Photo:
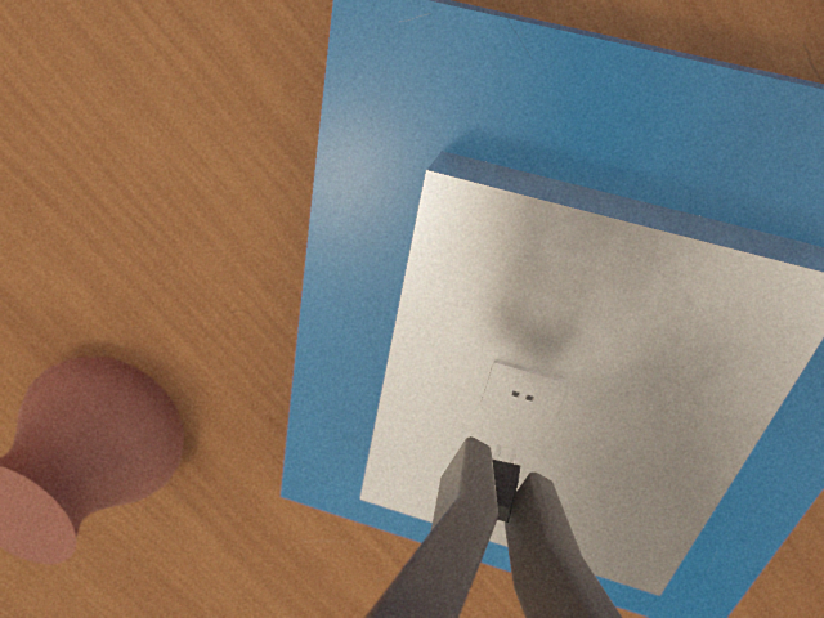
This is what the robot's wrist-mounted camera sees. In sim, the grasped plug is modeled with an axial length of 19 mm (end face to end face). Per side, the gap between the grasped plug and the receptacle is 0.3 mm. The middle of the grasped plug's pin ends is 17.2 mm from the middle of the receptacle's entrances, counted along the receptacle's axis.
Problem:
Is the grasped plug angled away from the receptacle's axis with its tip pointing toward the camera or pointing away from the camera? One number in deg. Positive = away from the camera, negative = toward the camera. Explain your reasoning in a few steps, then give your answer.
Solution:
If it were straight, the grasped plug would be seen about 41° from end-on
It's seen about 40° from end-on
Its tail end leans 41 - 40 = 1° toward the camera, so its tip points away from the camera
Final answer: +1
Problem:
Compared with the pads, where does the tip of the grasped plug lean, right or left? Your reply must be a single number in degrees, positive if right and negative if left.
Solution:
+6
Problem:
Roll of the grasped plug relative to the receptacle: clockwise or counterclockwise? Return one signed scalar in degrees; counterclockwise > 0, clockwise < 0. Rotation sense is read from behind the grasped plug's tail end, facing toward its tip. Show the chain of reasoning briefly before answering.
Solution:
Across its tip, its midline runs from (496,446) to (517,450)
Matched to the receptacle, that would run from (497,445) to (516,452)
So it's rolled about 10° counterclockwise
Final answer: +10
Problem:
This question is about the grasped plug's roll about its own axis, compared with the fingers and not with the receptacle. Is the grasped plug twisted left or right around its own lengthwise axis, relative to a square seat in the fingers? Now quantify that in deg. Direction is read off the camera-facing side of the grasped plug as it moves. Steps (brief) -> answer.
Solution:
Across its tip, its midline runs from (496,446) to (517,450)
Square in the fingers, that would run from (498,443) to (515,454)
So it's rolled about 27° left
Final answer: Left, 27°
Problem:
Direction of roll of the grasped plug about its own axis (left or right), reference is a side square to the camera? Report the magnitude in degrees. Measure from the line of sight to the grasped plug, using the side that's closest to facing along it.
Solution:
Left, 8°
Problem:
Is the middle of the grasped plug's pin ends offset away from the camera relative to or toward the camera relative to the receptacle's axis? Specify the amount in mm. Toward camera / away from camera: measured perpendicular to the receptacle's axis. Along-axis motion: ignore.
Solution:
Away, 2.3 mm
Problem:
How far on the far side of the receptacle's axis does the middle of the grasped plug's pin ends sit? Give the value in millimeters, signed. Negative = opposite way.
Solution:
+2.3
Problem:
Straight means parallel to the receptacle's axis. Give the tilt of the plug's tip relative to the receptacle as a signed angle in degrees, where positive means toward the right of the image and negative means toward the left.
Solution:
+5°
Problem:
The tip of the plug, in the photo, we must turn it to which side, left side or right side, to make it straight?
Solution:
left
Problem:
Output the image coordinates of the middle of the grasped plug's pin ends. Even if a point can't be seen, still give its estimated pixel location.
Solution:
(507,448)
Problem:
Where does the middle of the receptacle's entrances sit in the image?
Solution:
(522,396)
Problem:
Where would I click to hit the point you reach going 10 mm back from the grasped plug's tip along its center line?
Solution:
(498,478)
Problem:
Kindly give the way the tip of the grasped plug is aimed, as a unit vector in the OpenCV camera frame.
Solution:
[0.31, -0.44, 0.84]
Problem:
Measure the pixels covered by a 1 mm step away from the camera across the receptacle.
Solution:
3.3
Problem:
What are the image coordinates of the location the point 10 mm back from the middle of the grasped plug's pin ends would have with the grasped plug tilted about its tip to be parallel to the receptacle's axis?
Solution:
(502,480)
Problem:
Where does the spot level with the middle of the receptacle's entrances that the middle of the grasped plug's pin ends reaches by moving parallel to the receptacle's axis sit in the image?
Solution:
(513,402)
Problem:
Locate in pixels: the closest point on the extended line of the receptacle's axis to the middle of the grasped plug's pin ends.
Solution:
(516,442)
